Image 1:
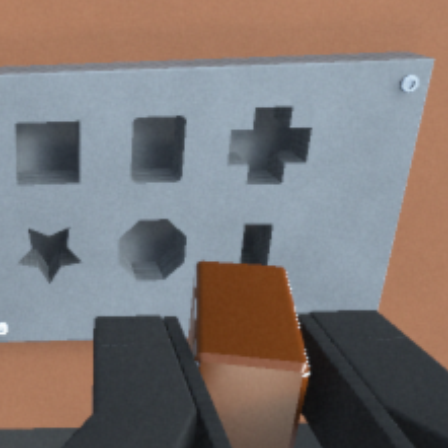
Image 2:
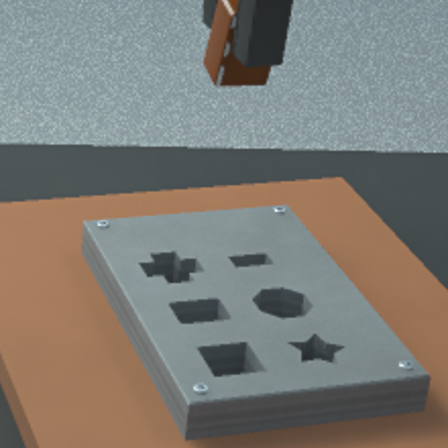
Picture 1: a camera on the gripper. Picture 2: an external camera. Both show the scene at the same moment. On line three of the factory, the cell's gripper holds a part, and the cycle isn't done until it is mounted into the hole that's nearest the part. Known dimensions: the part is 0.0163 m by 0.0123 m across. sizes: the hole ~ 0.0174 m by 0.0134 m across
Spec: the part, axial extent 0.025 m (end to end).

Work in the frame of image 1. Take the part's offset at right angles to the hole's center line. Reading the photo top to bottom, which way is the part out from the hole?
Toward the bottom
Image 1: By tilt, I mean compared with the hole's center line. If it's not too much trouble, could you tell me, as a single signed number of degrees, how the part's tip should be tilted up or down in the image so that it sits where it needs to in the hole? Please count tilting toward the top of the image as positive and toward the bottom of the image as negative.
-3°
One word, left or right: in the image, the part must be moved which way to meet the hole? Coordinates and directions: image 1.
right
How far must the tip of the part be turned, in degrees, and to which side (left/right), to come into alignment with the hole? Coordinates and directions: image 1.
13 degrees, left
